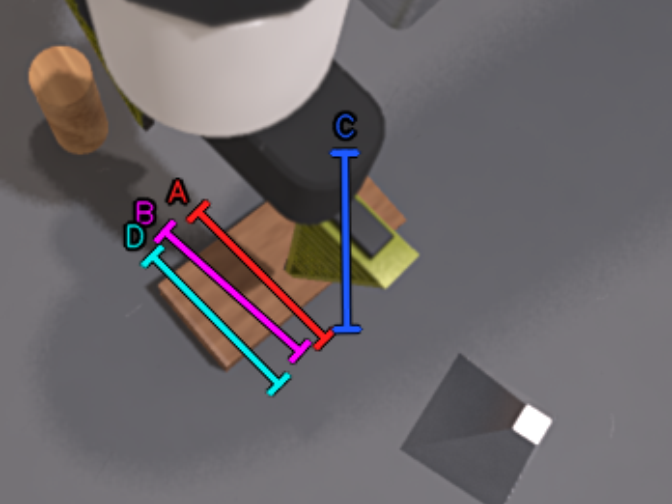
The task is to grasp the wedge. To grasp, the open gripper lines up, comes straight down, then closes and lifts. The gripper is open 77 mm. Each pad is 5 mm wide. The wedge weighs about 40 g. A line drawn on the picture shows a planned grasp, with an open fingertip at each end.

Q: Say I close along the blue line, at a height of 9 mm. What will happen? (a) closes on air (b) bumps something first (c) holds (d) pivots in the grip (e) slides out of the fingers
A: e
